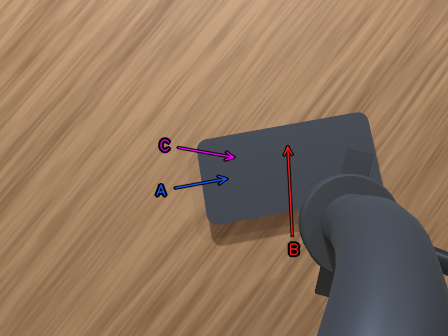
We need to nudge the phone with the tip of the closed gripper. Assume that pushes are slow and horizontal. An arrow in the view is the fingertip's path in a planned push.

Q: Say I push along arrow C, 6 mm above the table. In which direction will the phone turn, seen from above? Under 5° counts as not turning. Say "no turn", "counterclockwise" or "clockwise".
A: no turn
